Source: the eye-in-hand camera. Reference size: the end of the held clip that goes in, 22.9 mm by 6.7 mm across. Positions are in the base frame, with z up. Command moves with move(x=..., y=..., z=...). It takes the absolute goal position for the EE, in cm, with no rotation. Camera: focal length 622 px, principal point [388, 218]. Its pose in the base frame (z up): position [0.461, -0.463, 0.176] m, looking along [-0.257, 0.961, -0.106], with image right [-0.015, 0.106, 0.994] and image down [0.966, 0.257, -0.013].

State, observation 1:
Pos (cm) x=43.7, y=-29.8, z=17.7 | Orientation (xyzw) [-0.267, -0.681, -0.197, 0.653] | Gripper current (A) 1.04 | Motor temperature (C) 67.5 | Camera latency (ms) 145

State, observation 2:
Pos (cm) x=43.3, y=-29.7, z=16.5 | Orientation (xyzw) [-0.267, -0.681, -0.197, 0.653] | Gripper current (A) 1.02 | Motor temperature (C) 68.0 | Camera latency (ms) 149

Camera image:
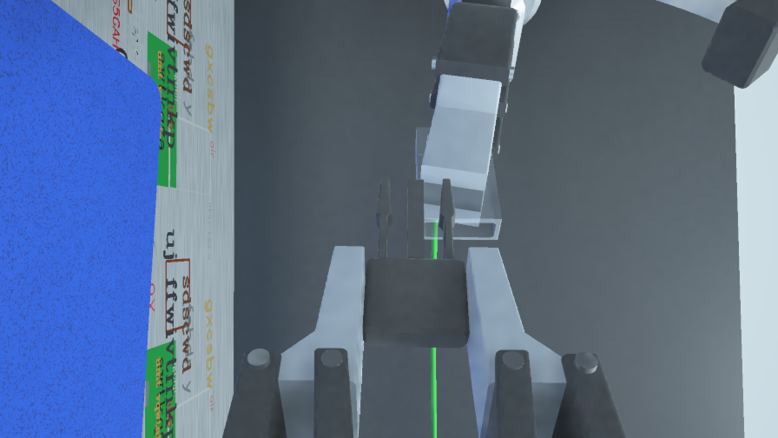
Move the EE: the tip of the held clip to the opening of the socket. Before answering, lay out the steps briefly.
Now at x=43.3, y=-29.7, z=16.5
Move by x=0.9, y=2.1, z=1.3
x: 43.3 + 0.9 = 44.2
y: -29.7 + 2.1 = -27.6
z: 16.5 + 1.3 = 17.8
=> move(x=44.2, y=-27.6, z=17.8)
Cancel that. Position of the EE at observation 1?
x=43.7, y=-29.8, z=17.7
